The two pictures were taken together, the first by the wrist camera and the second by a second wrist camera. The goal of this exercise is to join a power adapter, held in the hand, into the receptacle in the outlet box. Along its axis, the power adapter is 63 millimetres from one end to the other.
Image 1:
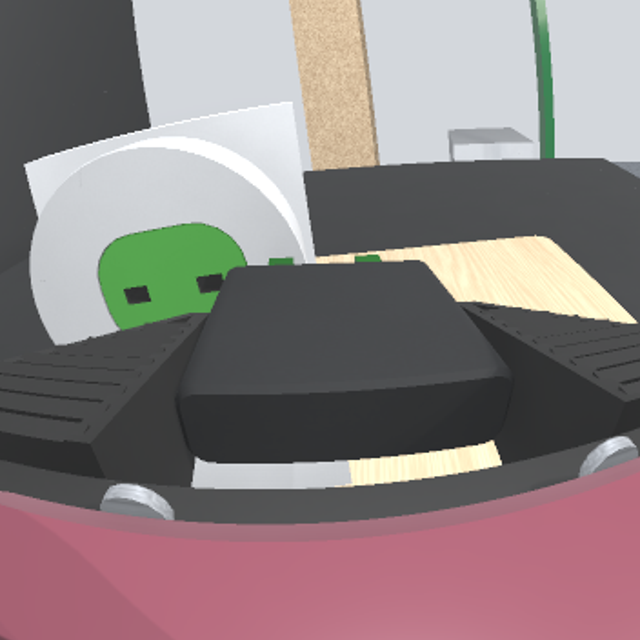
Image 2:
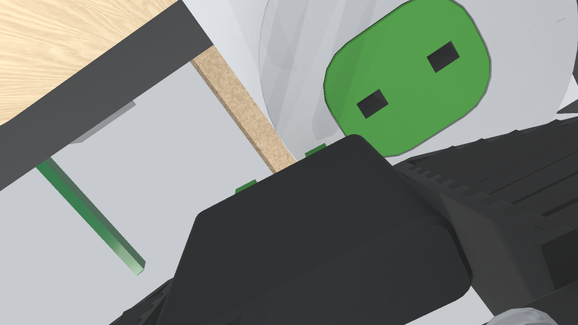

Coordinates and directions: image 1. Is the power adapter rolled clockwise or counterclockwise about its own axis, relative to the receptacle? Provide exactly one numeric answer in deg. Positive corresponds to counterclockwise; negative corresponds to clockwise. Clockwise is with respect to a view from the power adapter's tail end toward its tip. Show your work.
Across its tip, its midline runs from (270, 264) to (378, 261)
Matched to the receptacle, that would run from (270, 271) to (377, 255)
So it's rolled about 7° clockwise
Final answer: -7
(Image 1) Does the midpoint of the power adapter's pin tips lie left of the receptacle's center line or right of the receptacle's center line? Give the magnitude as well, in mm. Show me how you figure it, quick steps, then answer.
Tip at (324, 263), receptacle at (172, 289)
Gap along the axis ≈ 2.1 mm
Pushed straight in, it lands at (323, 260)
Its miss has a component of 145.3 px right
Scale that way ≈ 3.74 px/mm
Offset = 145.3 / 3.74 = 38.9 mm
Final answer: 38.9 mm right
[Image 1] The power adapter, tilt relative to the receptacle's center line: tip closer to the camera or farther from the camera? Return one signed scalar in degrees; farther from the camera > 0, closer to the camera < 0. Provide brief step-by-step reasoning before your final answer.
Tip at (324, 263)
50 mm back along its center line: (342, 373)
If it were straight, that would be at (357, 384)
The difference has a component of 9.7 px closer to the camera
At about 5.26 px/mm, that's 9.7 / 5.26 = 1.8 mm
Its tail end leans asin(1.8 / 50) = 2° that way, so its tip points farther from the camera
Final answer: 2
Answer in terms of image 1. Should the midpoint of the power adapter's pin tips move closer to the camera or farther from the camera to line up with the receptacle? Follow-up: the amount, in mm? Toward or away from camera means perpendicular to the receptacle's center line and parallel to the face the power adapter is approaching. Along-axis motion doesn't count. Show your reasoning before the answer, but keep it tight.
Image 1: tip at (324, 263), receptacle at (172, 289)
Image 2: tip at (283, 171), receptacle at (407, 80)
Let g be the gap along the axis, d the offset away from image 1's camera, and s the offset to the right in image 1
s ≈ 38.9 mm
In image 1 it looks -23.4 mm out along the axis: 0.49 g + 0.82 d - 0.29 s = -23.4
In image 2 it looks -24.4 mm out along the axis: 0.3 g - 0.46 d - 0.83 s = -24.4
Solving: g = 1.9 mm, d = -15.9 mm
Final answer: 15.9 mm farther
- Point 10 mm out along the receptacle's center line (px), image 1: (164, 306)
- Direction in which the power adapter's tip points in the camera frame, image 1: [-0.08, -0.31, 0.95]
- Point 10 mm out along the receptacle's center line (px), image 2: (419, 84)
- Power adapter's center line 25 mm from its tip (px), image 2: (288, 208)
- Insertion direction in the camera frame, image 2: [-0.01, -0.29, 0.96]
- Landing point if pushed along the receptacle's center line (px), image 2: (283, 169)
